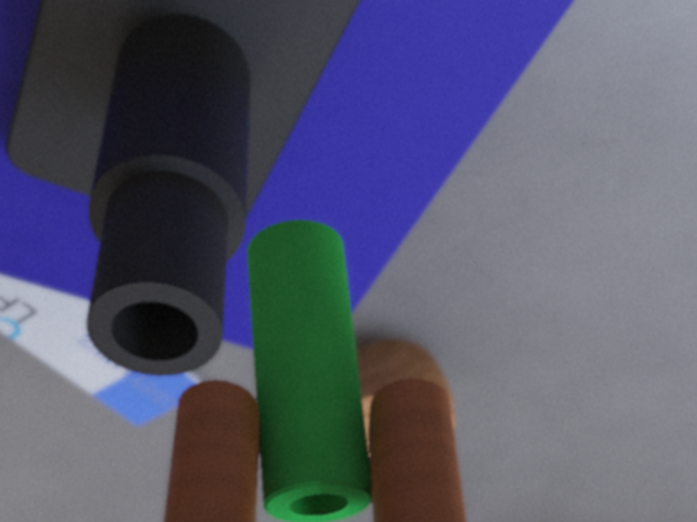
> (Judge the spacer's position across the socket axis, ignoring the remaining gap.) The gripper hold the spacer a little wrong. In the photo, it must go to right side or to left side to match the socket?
Left side
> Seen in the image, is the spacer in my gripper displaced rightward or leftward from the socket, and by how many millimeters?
Rightward, 13 mm
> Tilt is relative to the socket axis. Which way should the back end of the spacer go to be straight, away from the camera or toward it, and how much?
Toward the camera, 11 degrees.
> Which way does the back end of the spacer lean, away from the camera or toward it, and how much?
Away from the camera, 11 degrees.
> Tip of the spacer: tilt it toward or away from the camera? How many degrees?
Away, 11°
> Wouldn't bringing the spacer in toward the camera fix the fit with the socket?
No
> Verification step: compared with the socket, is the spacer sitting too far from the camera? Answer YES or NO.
NO
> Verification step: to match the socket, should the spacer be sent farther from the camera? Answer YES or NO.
YES
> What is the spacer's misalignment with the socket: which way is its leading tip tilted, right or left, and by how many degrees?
Left, 5 degrees
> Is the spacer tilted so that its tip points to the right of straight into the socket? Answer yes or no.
no
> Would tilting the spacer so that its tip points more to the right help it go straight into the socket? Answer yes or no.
yes
